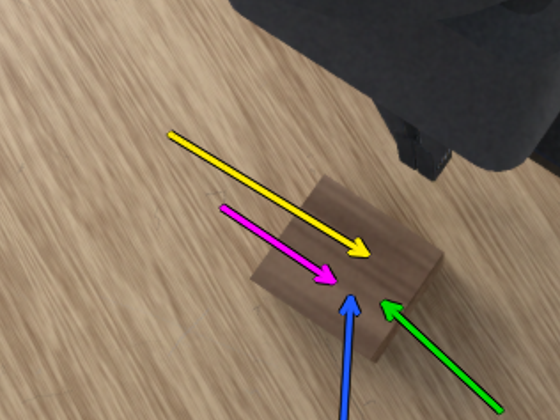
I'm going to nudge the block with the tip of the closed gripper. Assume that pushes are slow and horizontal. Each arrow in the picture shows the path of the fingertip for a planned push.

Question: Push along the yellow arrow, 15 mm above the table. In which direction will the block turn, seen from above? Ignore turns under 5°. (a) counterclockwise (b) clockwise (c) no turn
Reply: b
